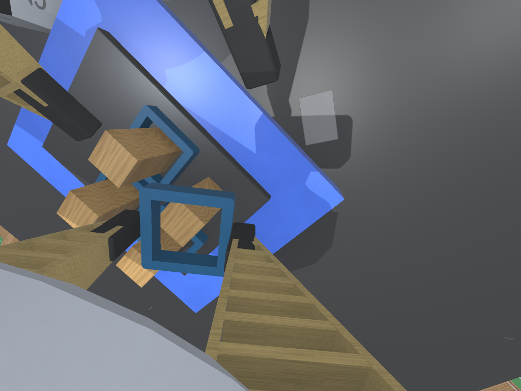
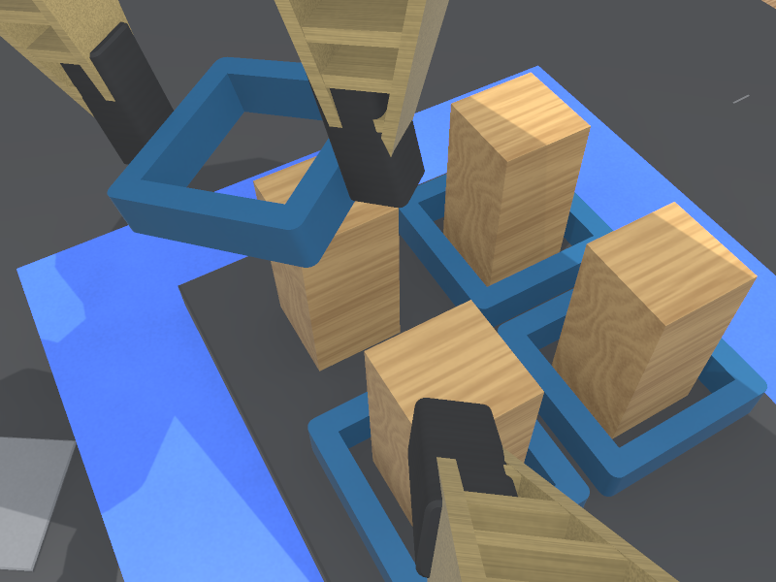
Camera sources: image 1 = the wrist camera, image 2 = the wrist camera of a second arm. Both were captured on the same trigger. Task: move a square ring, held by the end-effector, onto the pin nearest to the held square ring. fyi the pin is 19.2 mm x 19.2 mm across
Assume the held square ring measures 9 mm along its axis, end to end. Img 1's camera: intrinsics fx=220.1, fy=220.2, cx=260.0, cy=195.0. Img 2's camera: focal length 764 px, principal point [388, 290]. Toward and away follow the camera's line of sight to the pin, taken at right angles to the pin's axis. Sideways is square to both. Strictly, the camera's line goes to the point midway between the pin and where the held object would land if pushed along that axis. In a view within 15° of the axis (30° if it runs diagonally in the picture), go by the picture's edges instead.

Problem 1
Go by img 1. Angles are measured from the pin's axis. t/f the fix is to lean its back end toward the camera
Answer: false
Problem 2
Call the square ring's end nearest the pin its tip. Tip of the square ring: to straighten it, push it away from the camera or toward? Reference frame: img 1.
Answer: Toward
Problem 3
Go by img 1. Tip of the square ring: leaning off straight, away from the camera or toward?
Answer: Away
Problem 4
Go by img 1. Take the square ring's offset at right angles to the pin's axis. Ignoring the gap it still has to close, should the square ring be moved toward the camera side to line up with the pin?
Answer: No
